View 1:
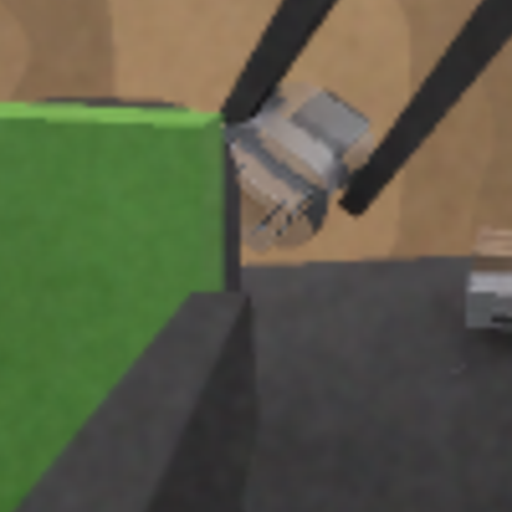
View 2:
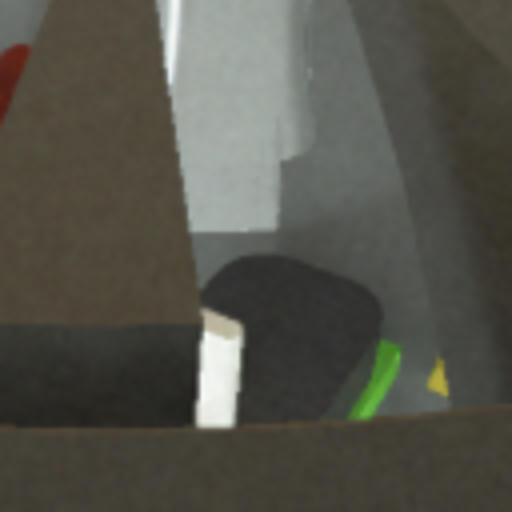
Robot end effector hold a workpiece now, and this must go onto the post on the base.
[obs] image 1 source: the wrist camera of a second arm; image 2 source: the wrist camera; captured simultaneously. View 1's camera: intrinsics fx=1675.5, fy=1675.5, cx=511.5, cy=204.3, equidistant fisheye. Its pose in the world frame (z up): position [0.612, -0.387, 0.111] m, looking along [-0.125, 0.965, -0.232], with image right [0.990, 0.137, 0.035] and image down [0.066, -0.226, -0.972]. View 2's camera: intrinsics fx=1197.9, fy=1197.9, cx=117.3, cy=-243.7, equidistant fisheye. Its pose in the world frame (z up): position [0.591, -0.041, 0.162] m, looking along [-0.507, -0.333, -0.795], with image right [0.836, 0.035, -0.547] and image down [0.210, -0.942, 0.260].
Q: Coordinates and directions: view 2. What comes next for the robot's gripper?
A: Turn the workpiece 34 deg clockwise, as seen from its back end. Then slide it straight on.

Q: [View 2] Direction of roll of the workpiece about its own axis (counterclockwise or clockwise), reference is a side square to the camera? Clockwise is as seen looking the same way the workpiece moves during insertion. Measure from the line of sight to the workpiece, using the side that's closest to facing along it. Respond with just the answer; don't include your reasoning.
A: Counterclockwise
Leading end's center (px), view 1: (239, 206)
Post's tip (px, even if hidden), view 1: (200, 241)
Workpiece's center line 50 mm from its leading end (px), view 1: (307, 143)
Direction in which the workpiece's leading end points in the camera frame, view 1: [-0.09, 0.23, -0.97]
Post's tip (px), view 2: (212, 323)
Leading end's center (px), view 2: (220, 211)
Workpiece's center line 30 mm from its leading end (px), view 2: (230, 20)
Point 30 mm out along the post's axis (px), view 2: (222, 162)
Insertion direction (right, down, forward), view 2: [0.00, 0.95, 0.31]
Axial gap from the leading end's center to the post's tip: 22 mm
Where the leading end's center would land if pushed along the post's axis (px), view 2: (213, 323)
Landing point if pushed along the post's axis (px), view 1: (200, 241)
